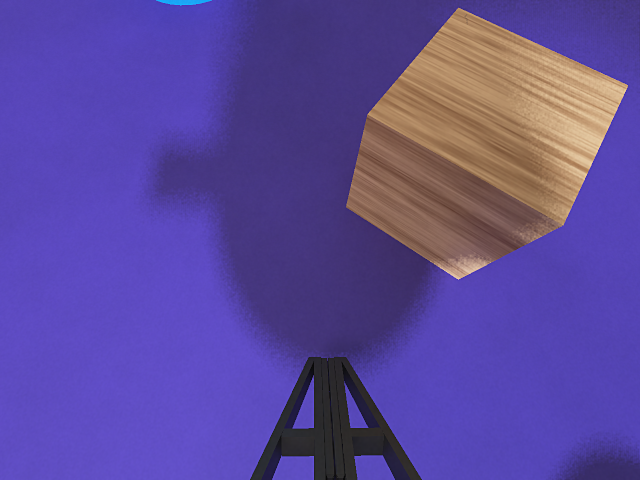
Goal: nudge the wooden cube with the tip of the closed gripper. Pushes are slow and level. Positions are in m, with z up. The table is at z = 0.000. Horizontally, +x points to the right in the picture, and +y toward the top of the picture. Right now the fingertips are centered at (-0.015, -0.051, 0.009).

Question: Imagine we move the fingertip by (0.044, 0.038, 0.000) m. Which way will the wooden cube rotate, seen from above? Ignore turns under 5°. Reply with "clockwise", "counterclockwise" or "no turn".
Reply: counterclockwise
